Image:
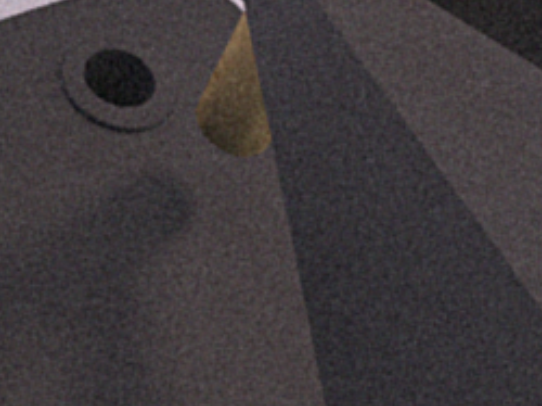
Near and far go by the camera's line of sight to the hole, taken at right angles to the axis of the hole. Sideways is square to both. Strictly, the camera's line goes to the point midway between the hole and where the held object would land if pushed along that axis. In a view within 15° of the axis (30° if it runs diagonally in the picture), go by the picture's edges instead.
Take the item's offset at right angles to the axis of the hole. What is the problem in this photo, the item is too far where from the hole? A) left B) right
B
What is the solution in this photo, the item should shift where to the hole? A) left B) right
A
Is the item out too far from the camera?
No
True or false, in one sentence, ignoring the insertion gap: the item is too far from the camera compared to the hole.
False, it is not too far from the camera.
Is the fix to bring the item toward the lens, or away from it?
Away from the lens, 13 mm.
